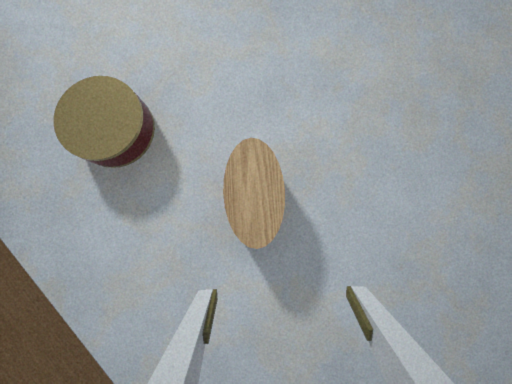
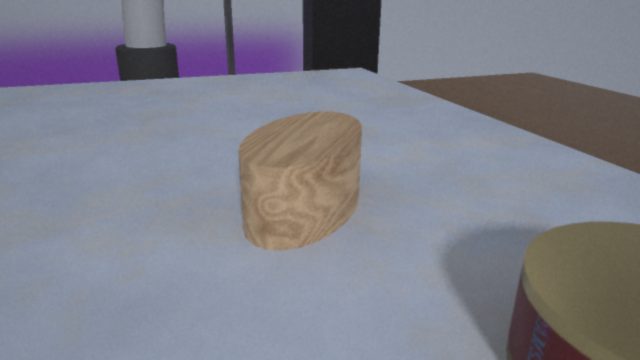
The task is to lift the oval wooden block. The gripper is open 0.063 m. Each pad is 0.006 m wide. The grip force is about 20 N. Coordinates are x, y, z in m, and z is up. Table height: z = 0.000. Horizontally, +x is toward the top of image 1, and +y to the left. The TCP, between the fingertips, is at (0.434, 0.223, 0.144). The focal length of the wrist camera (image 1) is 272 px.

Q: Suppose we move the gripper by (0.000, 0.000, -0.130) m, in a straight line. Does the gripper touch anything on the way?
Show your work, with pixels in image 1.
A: Path of the gripper's tip: (281, 292) to (270, 261)
Height above the table: 0.144 m to 0.013 m
Nothing is in the way.
Answer: No.

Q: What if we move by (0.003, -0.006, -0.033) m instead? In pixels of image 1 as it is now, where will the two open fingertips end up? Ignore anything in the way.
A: (235, 275) and (338, 273)

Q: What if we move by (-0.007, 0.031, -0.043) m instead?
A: (179, 288) and (276, 286)

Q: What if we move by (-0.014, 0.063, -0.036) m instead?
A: (125, 303) and (226, 301)

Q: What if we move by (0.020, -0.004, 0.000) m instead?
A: (227, 251) and (352, 248)

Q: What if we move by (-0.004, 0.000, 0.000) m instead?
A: (217, 301) and (346, 298)

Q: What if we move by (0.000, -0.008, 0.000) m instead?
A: (233, 293) and (361, 290)

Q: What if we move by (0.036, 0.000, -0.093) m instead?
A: (235, 223) and (309, 221)

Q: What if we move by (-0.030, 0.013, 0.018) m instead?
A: (178, 378) and (332, 375)
